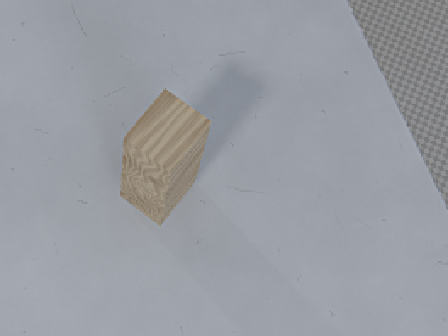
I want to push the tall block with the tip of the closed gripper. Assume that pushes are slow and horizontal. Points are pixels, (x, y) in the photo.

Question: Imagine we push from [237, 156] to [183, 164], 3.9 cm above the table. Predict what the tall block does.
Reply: It slides along with almost no turn.
